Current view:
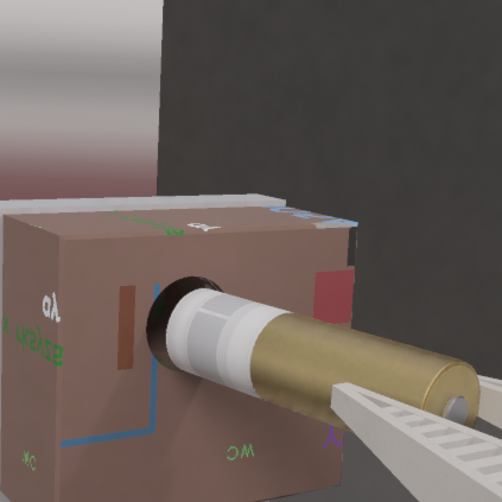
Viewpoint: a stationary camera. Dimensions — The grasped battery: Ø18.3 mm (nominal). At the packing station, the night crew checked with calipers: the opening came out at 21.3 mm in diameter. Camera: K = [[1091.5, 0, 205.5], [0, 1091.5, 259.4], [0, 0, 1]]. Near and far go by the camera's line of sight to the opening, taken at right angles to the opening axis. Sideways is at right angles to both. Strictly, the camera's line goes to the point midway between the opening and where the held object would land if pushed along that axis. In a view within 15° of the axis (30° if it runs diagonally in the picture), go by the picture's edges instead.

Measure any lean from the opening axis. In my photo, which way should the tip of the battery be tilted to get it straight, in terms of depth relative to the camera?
Away from the camera
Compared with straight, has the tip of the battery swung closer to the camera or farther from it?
closer
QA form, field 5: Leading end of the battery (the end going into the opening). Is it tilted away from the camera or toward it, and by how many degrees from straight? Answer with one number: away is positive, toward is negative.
-11°
